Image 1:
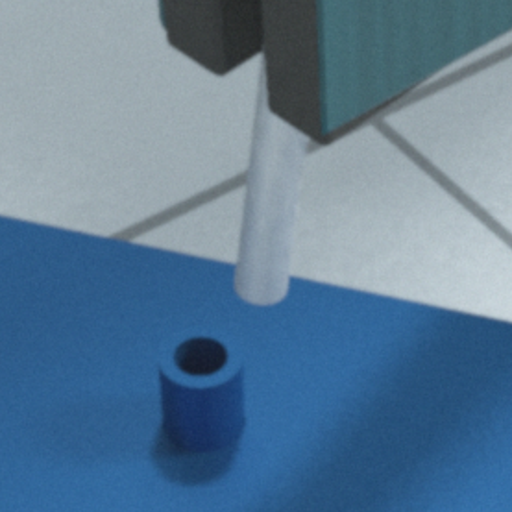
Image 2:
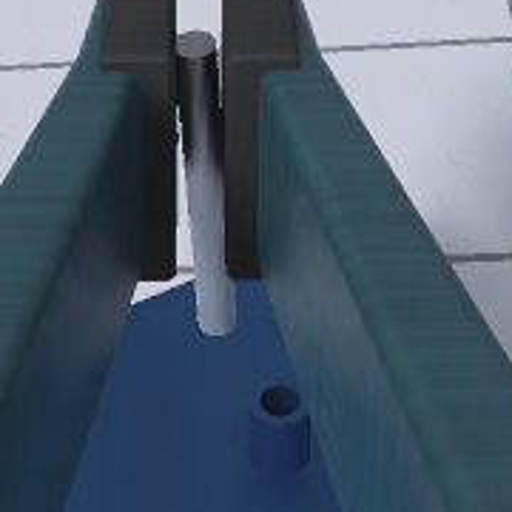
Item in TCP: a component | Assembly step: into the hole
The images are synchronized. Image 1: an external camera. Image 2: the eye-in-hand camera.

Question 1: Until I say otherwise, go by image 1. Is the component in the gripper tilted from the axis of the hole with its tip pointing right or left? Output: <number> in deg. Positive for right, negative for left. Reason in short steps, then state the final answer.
Tip at (260, 286)
10 mm back along its center line: (272, 192)
If it were straight, that would be at (258, 195)
The difference has a component of 14.5 px right
At about 12.85 px/mm, that's 14.5 / 12.85 = 1.1 mm
Its tail end leans asin(1.1 / 10) = 6° that way, so its tip points left
So: -6
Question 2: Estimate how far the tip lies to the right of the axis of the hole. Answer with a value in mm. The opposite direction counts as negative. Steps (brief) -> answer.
Tip at (260, 286), hole at (200, 356)
Gap along the axis ≈ 13.0 mm
Pushed straight in, it lands at (263, 396)
Its miss has a component of 61.0 px right
Scale that way ≈ 11.73 px/mm
Offset = 61.0 / 11.73 = 5.2 mm
So: +5.2
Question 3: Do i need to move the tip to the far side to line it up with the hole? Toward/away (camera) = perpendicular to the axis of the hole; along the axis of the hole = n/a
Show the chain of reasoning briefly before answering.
Image 1: tip at (260, 286), hole at (200, 356)
Image 2: tip at (217, 321), hole at (279, 400)
Let g be the gap along the axis, d the offset away from image 1's camera, and s the offset to the right in image 1
s ≈ 5.2 mm
In image 1 it looks 5.4 mm out along the axis: 0.69 g + 0.72 d - 0.01 s = 5.4
In image 2 it looks 8.3 mm out along the axis: 0.7 g - 0.44 d - 0.57 s = 8.3
Solving: g = 13.0 mm, d = -4.9 mm
So: Yes
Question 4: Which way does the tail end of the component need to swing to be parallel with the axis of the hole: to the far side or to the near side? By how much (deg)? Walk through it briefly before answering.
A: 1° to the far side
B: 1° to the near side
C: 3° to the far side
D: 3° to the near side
If it were straight, the component would be seen about 45° from end-on
It's seen about 48° from end-on
Its tail end leans 48 - 45 = 3° to the far side, so its tip points to the near side
So: D
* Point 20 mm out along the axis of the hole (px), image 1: (192, 184)
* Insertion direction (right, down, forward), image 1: [0.06, 0.74, 0.67]
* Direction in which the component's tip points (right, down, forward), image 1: [-0.05, 0.76, 0.64]
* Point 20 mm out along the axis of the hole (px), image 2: (280, 267)
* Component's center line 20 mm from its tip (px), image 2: (206, 191)
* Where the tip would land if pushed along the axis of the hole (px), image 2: (218, 406)
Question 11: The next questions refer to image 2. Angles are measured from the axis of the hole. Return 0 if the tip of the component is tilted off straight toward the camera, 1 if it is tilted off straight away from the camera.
1
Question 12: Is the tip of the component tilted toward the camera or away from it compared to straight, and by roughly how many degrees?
Away from the camera, 6°
